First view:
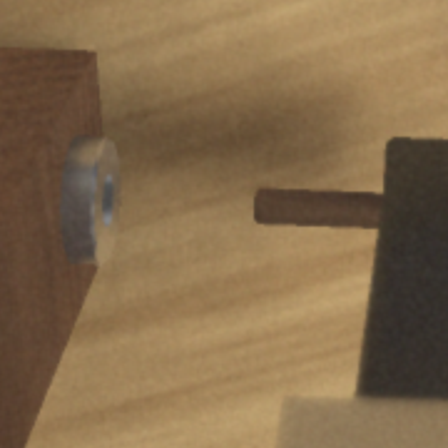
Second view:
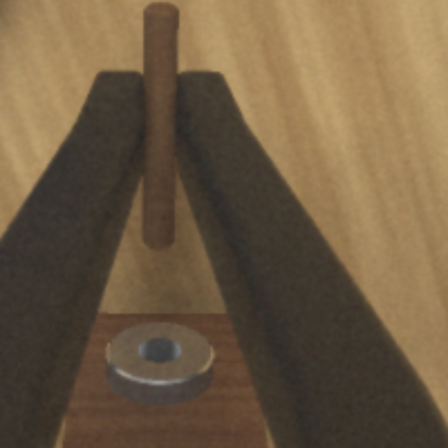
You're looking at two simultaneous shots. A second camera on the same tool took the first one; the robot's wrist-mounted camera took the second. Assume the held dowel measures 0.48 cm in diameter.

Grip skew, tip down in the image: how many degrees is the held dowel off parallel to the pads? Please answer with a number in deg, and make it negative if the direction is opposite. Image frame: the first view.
0
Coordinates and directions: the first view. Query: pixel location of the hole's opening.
[108, 200]
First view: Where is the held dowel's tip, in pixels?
[255, 205]
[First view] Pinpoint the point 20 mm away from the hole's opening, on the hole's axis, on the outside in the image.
[261, 206]
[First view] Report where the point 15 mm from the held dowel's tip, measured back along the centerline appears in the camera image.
[370, 210]
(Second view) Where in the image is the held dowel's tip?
[158, 243]
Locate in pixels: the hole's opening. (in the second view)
[159, 350]
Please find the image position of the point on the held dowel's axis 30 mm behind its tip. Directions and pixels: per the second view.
[160, 52]
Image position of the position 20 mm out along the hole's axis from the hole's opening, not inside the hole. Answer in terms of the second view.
[161, 236]
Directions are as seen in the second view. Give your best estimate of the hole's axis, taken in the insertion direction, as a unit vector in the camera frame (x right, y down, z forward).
[-0.01, 0.91, 0.41]
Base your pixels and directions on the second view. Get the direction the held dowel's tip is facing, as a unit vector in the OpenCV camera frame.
[-0.01, 0.91, 0.41]
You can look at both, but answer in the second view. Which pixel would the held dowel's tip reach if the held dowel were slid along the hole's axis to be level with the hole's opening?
[157, 353]
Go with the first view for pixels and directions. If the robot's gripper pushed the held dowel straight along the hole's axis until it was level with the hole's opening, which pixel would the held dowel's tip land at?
[106, 200]
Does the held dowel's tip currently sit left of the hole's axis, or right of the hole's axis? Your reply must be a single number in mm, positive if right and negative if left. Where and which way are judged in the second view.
-0.4
